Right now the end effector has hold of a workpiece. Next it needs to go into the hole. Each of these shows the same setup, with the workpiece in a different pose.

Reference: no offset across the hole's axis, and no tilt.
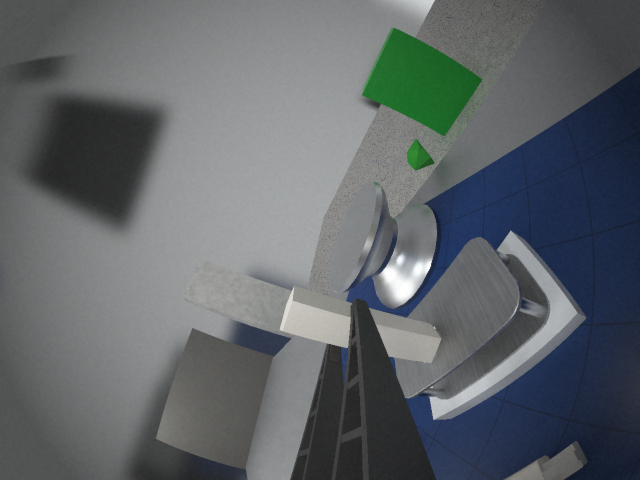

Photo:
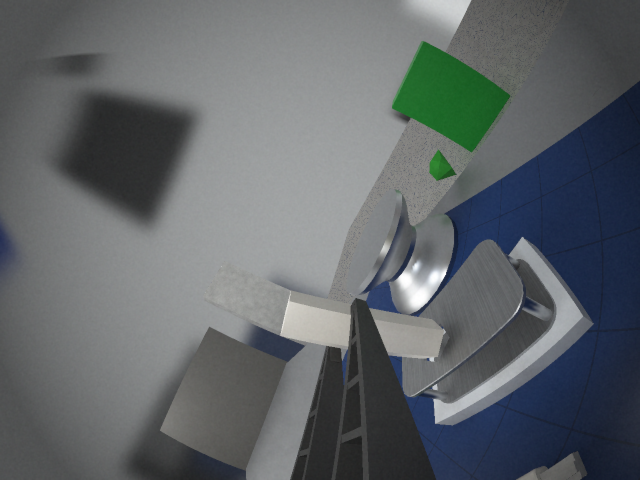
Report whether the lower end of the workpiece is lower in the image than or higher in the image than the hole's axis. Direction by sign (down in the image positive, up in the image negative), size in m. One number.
-0.0011
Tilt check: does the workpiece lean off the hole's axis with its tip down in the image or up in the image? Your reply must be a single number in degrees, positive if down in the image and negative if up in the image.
-9
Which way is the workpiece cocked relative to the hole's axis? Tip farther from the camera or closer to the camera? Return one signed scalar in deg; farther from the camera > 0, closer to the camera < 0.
2
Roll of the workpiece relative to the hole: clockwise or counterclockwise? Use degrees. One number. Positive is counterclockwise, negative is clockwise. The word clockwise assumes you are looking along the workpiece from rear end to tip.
8
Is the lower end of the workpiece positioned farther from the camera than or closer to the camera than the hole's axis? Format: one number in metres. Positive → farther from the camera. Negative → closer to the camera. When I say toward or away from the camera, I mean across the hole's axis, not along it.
-0.0020
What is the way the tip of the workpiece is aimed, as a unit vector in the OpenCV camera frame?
[0.96, 0.25, 0.09]
